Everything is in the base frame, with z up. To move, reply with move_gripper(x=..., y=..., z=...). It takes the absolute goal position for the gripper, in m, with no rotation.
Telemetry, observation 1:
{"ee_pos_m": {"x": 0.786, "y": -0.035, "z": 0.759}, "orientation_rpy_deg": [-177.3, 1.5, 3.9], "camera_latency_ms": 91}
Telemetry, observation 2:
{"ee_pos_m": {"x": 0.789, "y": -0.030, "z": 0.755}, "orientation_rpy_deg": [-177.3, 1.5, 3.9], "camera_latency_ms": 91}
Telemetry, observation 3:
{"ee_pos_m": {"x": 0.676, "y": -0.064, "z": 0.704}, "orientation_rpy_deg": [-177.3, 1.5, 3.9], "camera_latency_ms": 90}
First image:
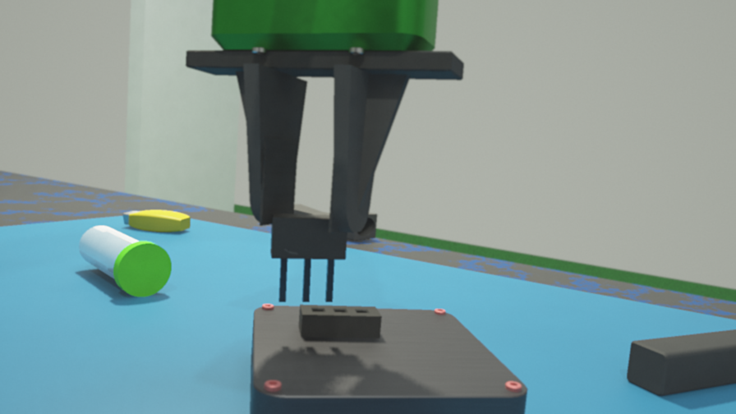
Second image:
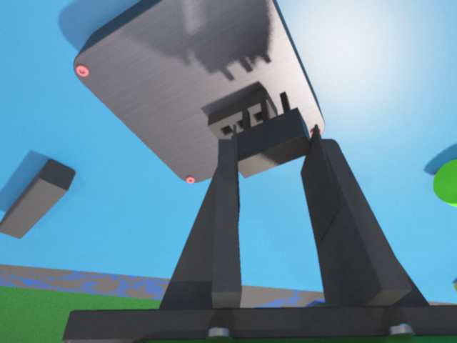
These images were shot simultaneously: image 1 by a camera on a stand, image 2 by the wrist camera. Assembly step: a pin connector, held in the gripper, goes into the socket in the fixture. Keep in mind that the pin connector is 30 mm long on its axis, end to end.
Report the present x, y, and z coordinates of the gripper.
{"x": 0.676, "y": -0.064, "z": 0.704}

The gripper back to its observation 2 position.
move_gripper(x=0.789, y=-0.030, z=0.755)

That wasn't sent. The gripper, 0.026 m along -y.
move_gripper(x=0.676, y=-0.090, z=0.704)
